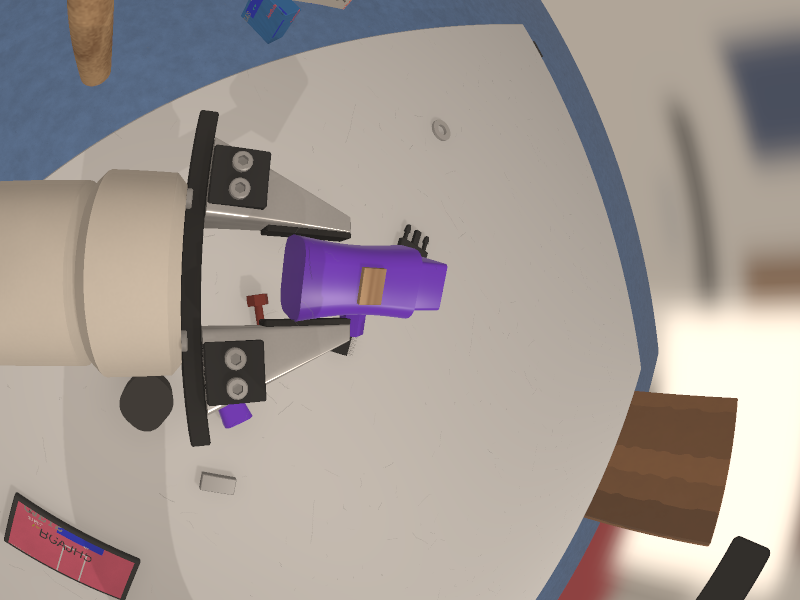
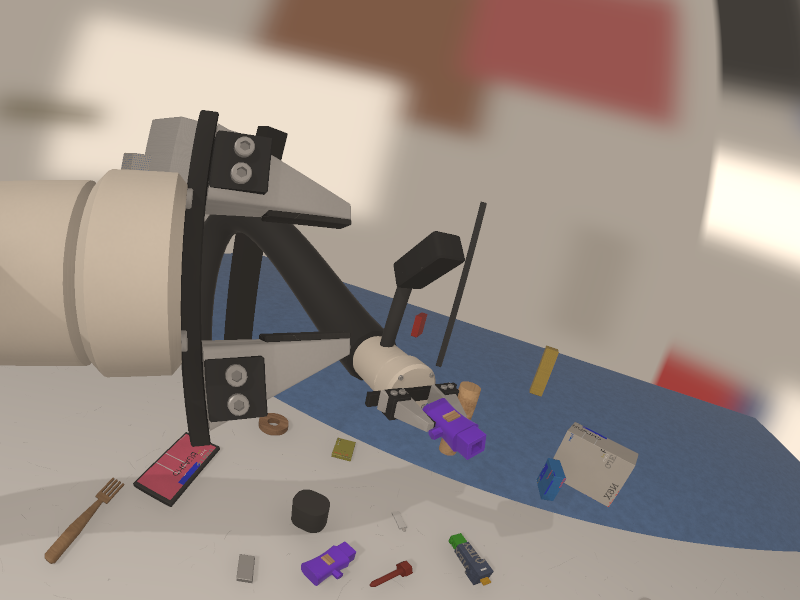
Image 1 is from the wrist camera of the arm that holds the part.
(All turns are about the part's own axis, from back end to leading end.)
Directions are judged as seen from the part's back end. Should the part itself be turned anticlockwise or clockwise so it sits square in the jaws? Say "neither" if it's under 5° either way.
Anticlockwise
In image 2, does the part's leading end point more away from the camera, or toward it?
Toward
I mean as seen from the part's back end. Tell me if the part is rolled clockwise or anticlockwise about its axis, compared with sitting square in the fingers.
Clockwise
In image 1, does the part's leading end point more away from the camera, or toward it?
Away
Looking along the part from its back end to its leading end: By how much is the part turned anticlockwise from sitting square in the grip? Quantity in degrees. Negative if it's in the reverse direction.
-16
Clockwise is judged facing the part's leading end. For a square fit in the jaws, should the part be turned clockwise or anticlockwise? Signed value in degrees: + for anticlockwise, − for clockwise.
-16
